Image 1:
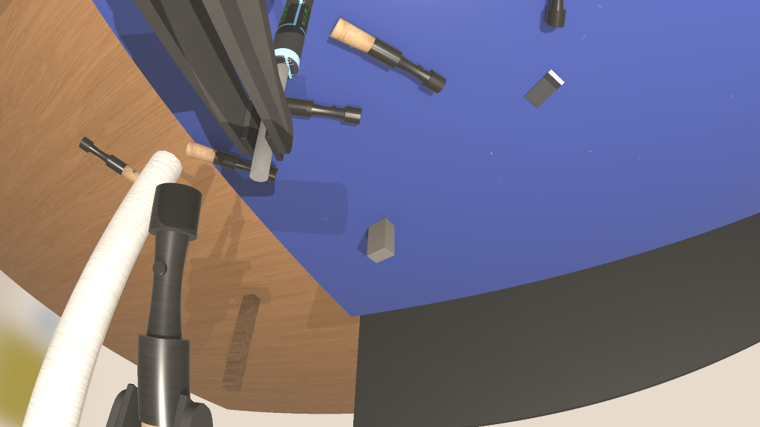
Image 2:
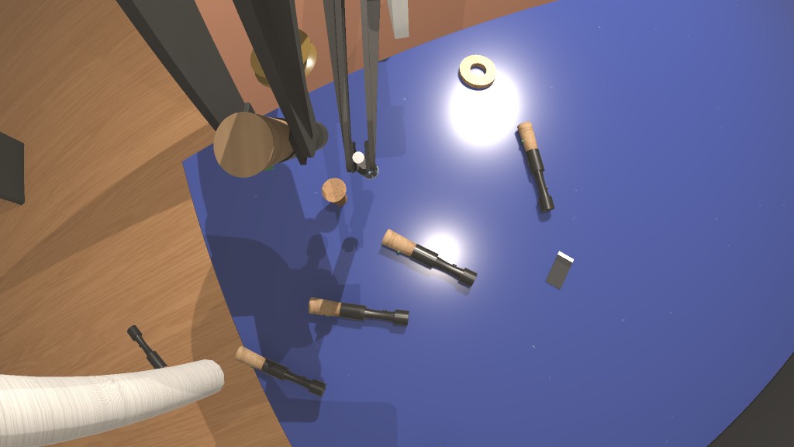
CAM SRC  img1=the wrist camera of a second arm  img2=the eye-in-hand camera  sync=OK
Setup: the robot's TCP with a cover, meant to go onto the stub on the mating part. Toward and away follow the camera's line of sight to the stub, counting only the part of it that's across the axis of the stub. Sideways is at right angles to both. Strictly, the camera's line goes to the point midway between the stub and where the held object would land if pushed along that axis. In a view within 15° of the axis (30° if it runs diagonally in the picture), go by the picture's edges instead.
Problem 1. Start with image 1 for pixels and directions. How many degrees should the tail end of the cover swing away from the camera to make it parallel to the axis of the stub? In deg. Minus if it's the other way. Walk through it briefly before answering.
If it were straight, the cover would be seen about 63° from end-on
It's seen about 71° from end-on
Its tail end leans 71 - 63 = 8° further from the camera, so its leading end points nearer to the camera
Answer: -8
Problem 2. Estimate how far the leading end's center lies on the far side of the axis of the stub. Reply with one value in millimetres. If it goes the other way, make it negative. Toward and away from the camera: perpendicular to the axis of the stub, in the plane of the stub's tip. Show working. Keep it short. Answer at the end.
Leading end at (179, 191), stub at (258, 176)
Gap along the axis ≈ 12.0 mm
Pushed straight on, it lands at (188, 159)
Its miss has a component of 0.6 px nearer to the camera
Scale that way ≈ 1.62 px/mm
Offset = 0.6 / 1.62 = 0.4 mm
Answer: -0.4
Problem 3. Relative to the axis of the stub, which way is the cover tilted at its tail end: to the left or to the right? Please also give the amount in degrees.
Right, 4 degrees
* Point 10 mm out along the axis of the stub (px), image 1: (254, 203)
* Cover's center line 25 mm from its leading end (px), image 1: (168, 273)
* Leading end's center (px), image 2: (314, 136)
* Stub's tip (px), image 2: (358, 157)
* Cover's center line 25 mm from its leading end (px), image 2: (303, 137)
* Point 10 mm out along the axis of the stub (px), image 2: (356, 155)
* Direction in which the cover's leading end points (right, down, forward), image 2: [-0.02, -0.24, 0.97]
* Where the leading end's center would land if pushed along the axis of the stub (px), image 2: (318, 139)
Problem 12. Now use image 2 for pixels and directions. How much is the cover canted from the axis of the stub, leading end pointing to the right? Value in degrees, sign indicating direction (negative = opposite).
0
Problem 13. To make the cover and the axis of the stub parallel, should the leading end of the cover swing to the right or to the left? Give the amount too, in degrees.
0 degrees
